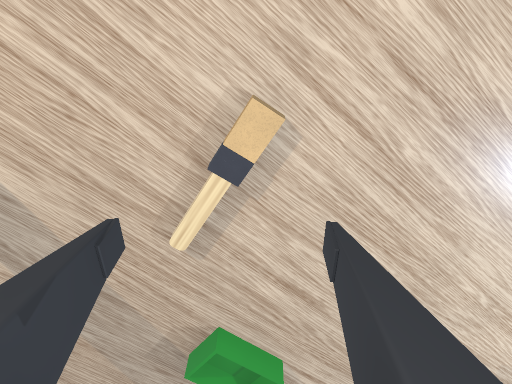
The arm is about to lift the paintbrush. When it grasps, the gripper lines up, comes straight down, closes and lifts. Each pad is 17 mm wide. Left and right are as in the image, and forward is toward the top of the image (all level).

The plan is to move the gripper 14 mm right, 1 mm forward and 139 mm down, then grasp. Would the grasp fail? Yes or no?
No
